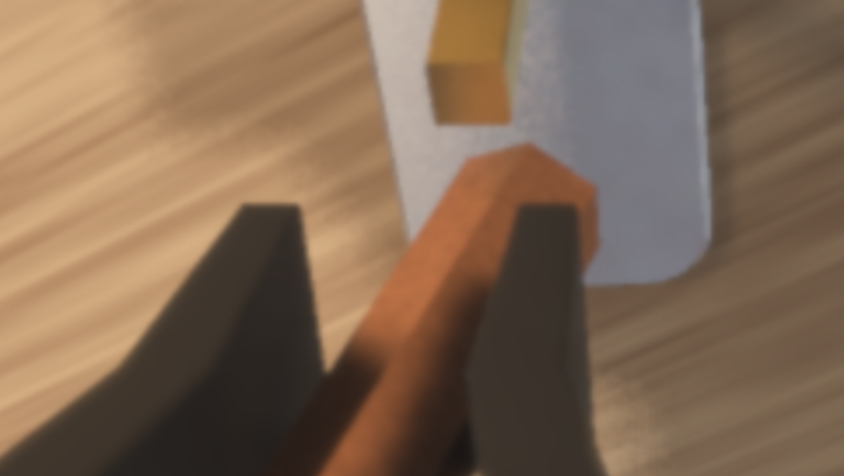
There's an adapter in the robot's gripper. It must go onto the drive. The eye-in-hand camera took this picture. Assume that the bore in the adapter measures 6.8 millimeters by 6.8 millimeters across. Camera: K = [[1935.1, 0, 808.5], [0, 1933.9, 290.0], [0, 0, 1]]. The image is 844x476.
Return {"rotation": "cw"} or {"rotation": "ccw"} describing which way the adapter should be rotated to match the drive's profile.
{"rotation": "ccw"}
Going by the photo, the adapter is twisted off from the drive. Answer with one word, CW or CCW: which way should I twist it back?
CCW
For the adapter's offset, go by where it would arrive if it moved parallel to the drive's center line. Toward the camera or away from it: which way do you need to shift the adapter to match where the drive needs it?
Toward
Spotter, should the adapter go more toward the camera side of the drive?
Yes
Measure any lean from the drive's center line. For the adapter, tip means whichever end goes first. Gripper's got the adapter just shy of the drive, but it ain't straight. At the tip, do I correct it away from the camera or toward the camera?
Away
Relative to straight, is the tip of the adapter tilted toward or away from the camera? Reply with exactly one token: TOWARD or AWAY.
TOWARD
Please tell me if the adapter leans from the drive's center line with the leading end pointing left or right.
right
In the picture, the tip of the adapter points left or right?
right
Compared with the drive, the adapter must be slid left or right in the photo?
Left
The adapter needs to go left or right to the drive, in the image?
Left
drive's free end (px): (468, 94)
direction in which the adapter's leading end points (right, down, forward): [0.28, -0.66, 0.70]
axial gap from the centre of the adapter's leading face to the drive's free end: 2 mm
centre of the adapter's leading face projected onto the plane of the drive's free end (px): (537, 186)
